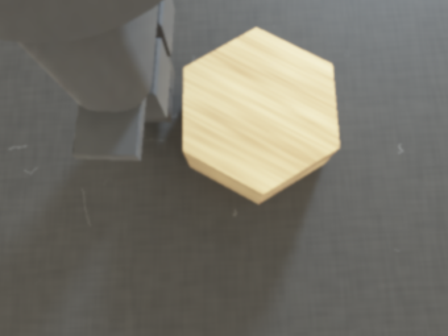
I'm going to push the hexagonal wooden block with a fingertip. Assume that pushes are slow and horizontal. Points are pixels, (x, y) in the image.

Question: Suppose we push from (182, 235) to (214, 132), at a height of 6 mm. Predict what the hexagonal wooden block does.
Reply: It slides, and turns clockwise by about 30° (seen from above).
